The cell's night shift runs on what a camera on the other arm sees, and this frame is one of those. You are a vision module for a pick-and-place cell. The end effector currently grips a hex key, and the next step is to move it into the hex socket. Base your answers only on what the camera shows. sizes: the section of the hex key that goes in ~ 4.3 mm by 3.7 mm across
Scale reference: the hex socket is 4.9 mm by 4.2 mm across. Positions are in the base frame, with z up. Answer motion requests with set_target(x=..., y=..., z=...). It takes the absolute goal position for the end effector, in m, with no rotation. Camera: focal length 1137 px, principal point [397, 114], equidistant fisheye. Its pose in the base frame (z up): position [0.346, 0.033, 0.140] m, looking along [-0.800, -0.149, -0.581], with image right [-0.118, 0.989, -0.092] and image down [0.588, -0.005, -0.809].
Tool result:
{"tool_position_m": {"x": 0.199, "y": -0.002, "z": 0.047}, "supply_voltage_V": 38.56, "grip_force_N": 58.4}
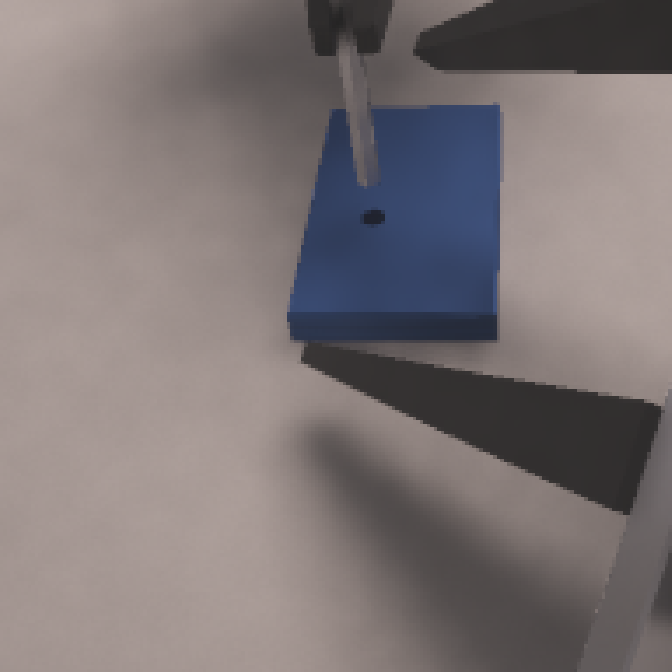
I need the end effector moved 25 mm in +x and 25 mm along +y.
set_target(x=0.224, y=0.023, z=0.047)
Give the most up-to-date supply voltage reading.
38.56 V
